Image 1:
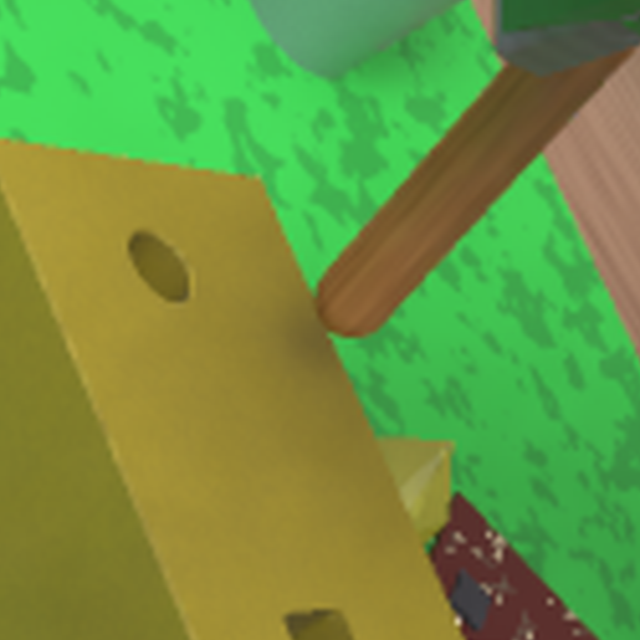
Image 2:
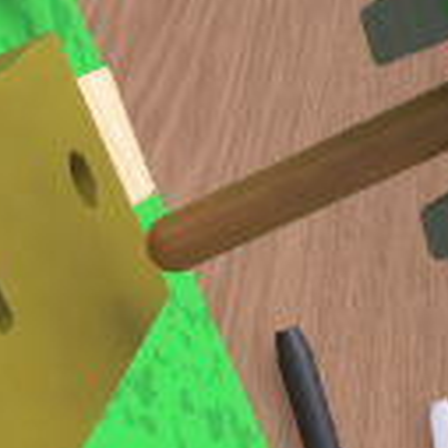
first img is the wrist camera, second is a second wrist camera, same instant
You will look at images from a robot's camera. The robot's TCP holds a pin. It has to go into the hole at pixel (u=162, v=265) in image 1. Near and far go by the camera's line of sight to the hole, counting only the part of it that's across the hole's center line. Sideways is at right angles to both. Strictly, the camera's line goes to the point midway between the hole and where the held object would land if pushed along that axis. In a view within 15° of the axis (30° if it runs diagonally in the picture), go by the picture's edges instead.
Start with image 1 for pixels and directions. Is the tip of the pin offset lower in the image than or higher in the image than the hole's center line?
Lower
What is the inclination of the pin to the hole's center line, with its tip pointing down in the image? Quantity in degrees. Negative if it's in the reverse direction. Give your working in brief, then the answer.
Tip at [330, 324]
20 mm back along its center line: [487, 149]
If it were straight, that would be at [510, 182]
The difference has a component of 40.5 px up in the image
At about 13.25 px/mm, that's 40.5 / 13.25 = 3.1 mm
Its back end leans asin(3.1 / 20) = 9° that way, so its tip points down in the image
Answer: 9
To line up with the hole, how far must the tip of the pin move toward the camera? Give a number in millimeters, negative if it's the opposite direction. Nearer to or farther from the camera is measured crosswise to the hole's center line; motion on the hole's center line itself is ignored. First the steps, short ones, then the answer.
Image 1: tip at [330, 324], hole at [162, 265]
Image 2: tip at [149, 255], hole at [85, 179]
Let g be the gap along the axis, d the offset away from image 1's camera, and s the offset downward in image 1
s ≈ 12.5 mm
In image 1 it looks 7.6 mm out along the axis: 0.84 g + 0.54 d - 0.02 s = 7.6
In image 2 it looks 10.0 mm across the axis (down is positive): 0.8 d + 0.6 s = 10.0
Solving: g = 7.3 mm, d = 3.1 mm
Answer: 3.1
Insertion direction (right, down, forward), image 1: [-0.66, 0.38, 0.65]
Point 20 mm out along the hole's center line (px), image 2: [239, 116]
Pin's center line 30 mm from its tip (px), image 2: [401, 138]
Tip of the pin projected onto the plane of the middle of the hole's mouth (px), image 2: [93, 276]
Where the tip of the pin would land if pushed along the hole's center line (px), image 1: [270, 371]
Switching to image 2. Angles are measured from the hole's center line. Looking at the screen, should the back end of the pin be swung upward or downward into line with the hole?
downward
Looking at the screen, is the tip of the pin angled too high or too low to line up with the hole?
Too low
